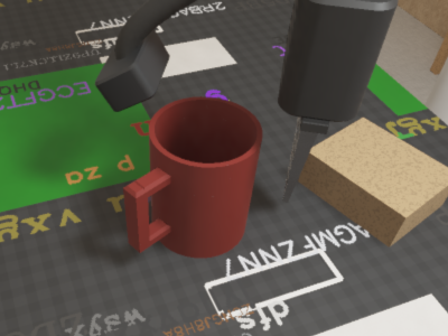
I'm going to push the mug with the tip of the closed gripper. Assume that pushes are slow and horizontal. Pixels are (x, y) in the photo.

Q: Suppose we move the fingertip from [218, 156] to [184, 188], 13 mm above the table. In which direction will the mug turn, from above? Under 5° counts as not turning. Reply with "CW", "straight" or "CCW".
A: CCW
